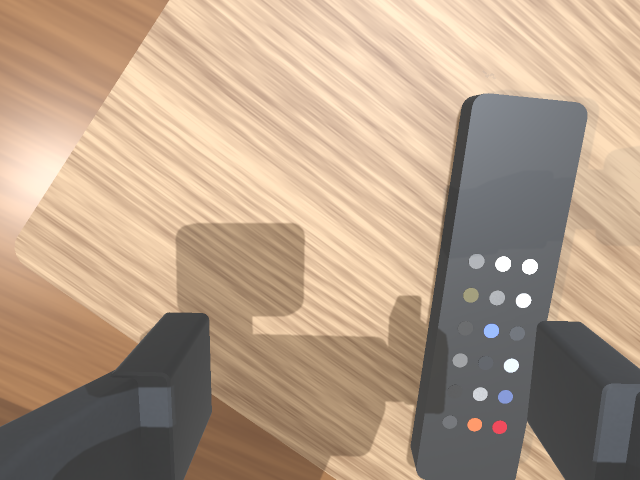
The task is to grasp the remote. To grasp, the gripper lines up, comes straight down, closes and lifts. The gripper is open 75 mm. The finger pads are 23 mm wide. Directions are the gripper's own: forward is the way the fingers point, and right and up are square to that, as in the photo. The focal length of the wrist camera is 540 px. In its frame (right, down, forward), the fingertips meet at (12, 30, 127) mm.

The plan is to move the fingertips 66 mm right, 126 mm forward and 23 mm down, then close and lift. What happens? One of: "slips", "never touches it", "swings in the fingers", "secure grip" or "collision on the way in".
secure grip
